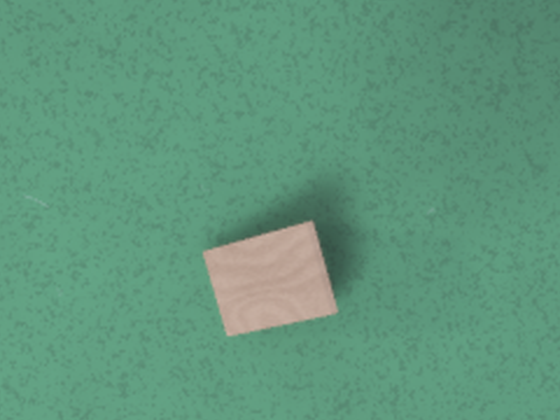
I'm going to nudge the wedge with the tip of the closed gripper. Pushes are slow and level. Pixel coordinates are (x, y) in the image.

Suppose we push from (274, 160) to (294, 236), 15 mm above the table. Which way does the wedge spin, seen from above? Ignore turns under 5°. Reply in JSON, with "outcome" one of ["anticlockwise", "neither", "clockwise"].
{"outcome": "clockwise"}
